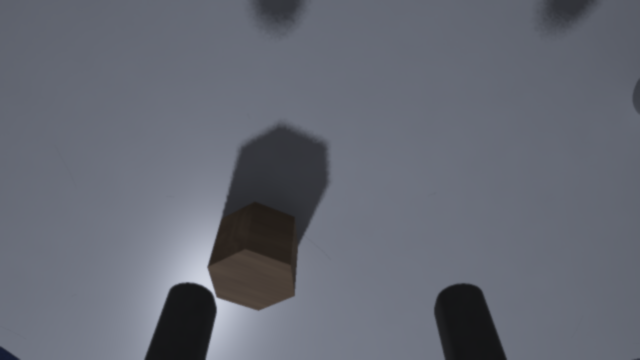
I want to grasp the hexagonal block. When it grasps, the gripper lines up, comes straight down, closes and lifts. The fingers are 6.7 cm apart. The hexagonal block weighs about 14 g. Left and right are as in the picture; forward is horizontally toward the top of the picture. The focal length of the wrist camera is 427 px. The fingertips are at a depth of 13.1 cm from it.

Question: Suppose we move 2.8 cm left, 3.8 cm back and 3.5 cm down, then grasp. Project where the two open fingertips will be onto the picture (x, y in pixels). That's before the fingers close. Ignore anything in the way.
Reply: [179, 289] and [337, 290]

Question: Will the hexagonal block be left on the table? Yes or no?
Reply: Yes
